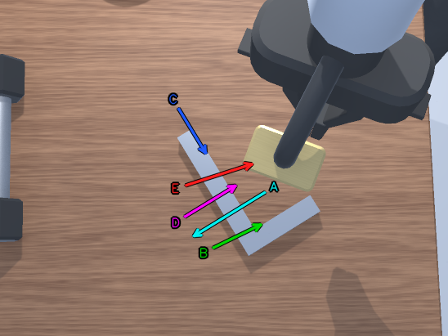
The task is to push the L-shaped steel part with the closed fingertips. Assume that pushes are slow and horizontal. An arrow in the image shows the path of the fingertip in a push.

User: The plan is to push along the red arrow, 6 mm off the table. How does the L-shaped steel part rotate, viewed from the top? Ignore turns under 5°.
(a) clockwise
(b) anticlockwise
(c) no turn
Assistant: a
